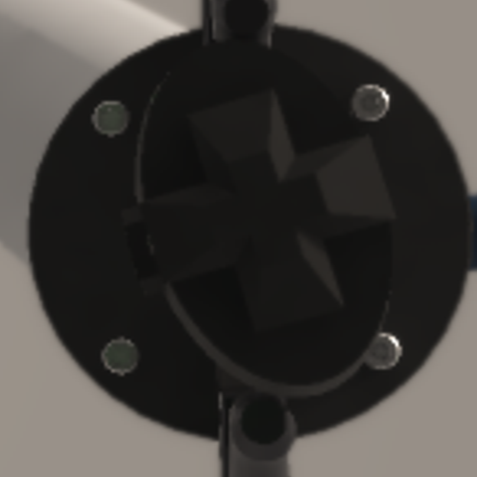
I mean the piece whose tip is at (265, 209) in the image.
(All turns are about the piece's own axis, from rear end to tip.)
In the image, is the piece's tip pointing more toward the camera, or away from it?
toward
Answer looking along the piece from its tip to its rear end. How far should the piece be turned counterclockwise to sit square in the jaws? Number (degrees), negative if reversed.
-15
